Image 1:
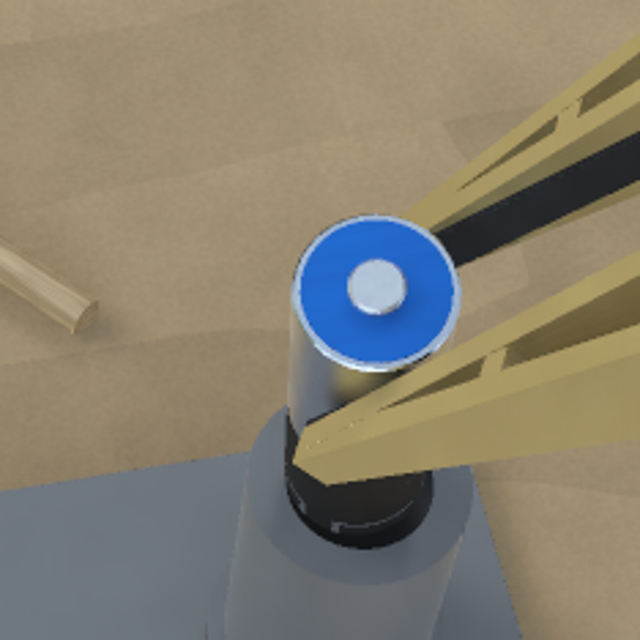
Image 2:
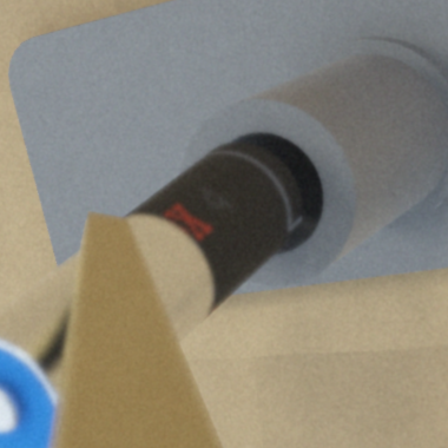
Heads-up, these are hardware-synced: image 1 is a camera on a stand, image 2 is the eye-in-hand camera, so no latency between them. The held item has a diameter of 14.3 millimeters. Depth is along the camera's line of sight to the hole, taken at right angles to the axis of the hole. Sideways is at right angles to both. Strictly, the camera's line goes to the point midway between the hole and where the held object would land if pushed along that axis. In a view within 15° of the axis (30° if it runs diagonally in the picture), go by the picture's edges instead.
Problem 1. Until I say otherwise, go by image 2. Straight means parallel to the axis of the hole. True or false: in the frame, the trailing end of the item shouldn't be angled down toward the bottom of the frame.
True

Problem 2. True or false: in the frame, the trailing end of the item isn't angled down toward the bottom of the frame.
False

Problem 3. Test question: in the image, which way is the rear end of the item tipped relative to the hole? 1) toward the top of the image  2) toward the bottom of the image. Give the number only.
2

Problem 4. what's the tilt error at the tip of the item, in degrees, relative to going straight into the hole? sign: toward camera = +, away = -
+9°

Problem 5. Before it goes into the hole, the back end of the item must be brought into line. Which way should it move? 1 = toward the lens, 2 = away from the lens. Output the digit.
1

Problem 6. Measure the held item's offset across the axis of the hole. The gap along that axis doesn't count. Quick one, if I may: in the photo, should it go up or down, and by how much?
Down, 1 mm

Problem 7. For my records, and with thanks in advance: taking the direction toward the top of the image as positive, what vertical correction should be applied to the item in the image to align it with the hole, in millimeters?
-1 mm

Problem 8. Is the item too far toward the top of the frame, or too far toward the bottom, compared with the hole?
Too far toward the top
